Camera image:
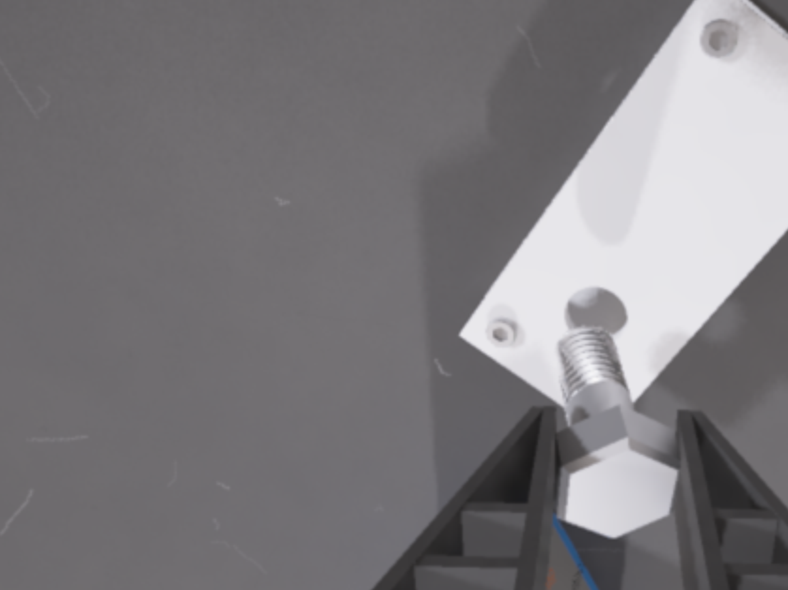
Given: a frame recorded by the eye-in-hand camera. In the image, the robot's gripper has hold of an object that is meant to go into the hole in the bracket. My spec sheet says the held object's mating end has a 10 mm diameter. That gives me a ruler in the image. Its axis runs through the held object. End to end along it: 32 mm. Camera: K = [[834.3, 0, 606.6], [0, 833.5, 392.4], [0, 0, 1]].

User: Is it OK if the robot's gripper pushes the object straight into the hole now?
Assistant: Not yet. Swing the object's tail end 19 degrees left and 5 degrees towards the camera, pivoting on its tip. Shift the object 1 mm towards the camera. Then guide it straight in.

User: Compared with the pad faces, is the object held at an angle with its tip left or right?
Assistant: left
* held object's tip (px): (584, 349)
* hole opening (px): (595, 316)
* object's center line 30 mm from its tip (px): (618, 484)
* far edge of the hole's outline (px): (586, 344)
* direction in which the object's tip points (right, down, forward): [-0.16, -0.62, 0.77]
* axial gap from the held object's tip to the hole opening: 11 mm
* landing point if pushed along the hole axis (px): (594, 321)
